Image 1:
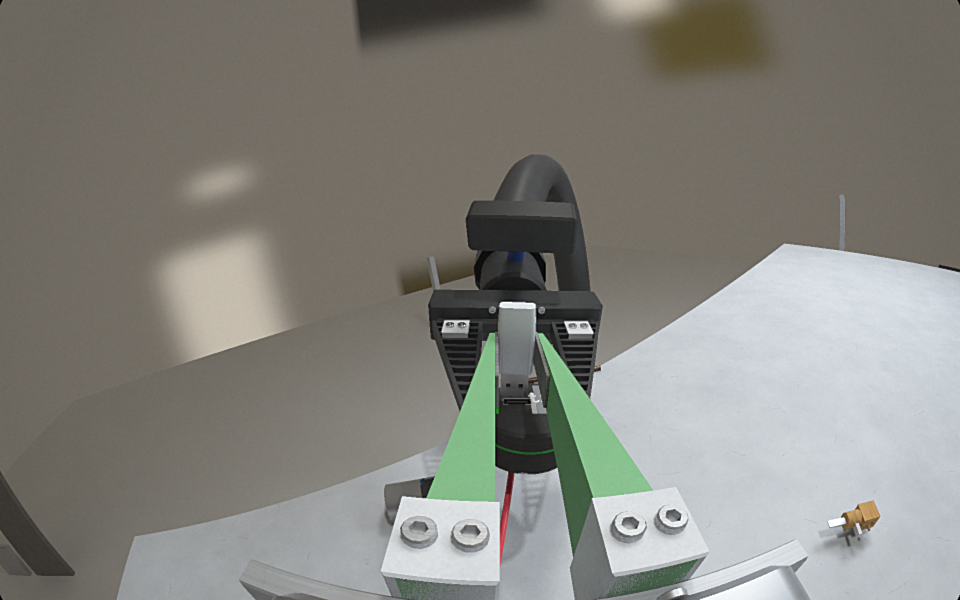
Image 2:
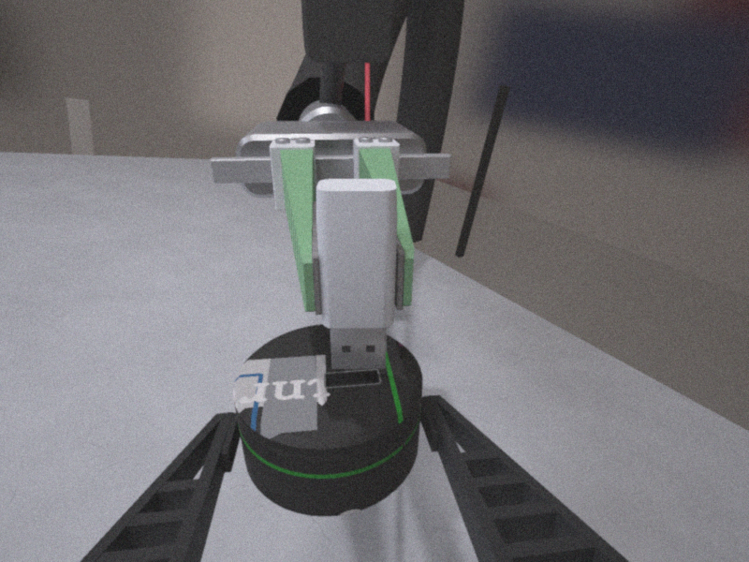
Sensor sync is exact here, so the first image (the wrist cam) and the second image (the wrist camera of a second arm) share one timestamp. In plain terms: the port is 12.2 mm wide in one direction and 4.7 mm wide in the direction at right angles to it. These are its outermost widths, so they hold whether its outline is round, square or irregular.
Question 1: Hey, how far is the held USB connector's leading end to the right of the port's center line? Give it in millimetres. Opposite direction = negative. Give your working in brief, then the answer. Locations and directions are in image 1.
Tip at [514, 394], port at [517, 401]
Gap along the axis ≈ 4.0 mm
Pushed straight in, it lands at [513, 401]
Its miss has a component of 3.5 px to the left
Scale that way ≈ 2.23 px/mm
Offset = 3.5 / 2.23 = 1.6 mm
Answer: -1.6
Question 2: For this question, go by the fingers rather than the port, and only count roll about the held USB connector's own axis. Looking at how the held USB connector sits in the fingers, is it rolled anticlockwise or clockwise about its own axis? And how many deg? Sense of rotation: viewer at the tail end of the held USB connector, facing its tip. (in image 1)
Clockwise, 6 degrees
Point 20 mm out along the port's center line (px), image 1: [519, 361]
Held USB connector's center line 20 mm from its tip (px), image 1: [515, 353]
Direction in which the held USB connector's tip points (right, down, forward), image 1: [0.00, 0.96, 0.26]
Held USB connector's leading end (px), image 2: [358, 363]
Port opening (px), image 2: [352, 378]
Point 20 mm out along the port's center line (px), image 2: [350, 302]
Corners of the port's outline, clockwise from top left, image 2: [325, 373], [377, 369], [379, 383], [325, 387]
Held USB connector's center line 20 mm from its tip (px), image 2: [357, 285]
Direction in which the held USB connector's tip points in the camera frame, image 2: [-0.01, 0.89, 0.45]
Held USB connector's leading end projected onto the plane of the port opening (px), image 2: [359, 377]
